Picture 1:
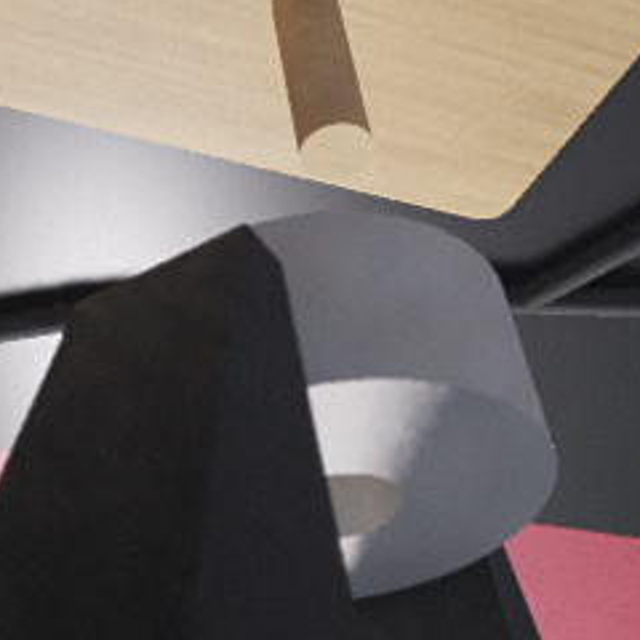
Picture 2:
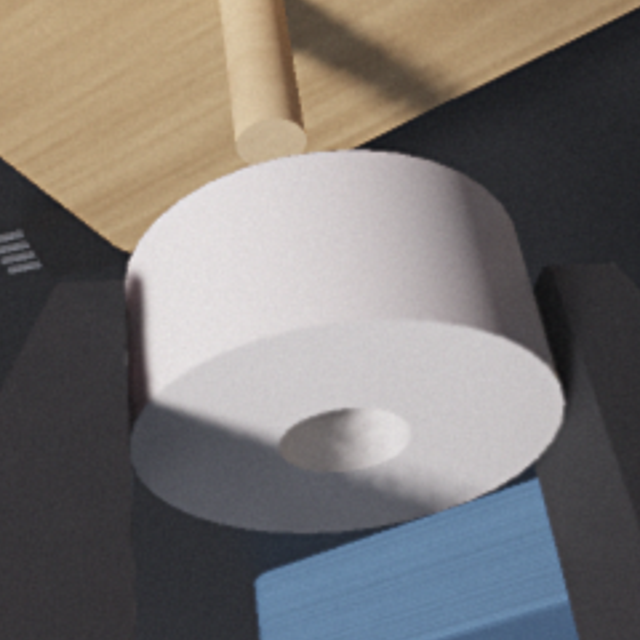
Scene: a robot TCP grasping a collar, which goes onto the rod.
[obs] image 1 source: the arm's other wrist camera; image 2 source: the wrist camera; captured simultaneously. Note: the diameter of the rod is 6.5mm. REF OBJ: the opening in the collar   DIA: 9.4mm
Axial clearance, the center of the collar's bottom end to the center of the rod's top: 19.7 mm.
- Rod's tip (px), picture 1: (336, 152)
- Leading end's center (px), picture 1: (306, 346)
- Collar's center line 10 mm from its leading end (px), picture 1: (326, 455)
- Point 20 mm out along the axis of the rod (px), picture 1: (376, 333)
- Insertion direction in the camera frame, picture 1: [-0.06, -0.78, 0.62]
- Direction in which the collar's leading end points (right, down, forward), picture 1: [-0.07, -0.78, 0.62]
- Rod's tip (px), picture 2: (271, 143)
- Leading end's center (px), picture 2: (319, 279)
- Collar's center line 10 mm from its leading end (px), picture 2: (336, 389)
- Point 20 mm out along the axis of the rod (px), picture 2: (296, 321)
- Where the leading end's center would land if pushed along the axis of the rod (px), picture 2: (291, 102)
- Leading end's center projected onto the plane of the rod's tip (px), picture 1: (276, 168)
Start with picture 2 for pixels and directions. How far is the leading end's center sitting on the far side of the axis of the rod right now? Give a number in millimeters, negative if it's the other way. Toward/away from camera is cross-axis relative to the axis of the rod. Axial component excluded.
-5
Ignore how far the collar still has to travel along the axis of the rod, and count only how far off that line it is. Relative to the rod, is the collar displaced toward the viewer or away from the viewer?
Toward the viewer
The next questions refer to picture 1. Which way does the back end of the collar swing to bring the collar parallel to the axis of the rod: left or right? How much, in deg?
0°
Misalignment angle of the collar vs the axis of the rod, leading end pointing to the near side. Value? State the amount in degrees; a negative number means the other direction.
0
